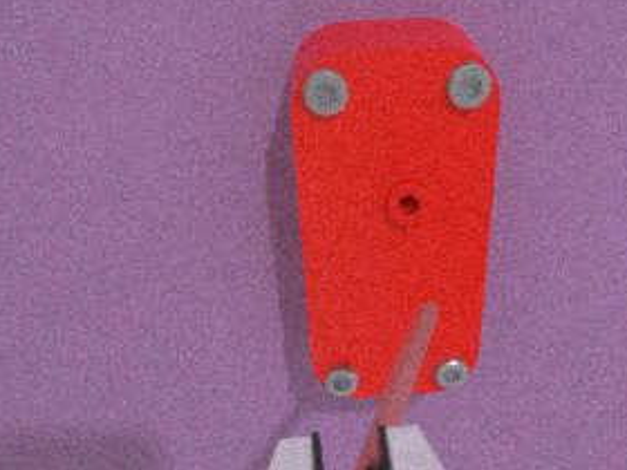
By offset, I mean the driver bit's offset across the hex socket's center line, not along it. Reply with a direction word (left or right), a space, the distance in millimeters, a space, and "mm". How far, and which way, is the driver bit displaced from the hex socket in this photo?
left 1.4 mm
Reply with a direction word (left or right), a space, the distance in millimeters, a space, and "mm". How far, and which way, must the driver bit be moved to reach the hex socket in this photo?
right 1.4 mm
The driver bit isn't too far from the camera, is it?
Yes, it is.
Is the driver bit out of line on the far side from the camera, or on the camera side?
On the far side from the camera, 1.6 mm.
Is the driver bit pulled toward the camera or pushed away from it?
pushed
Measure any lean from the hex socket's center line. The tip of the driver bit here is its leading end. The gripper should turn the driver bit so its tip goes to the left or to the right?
So the tip goes to the left.
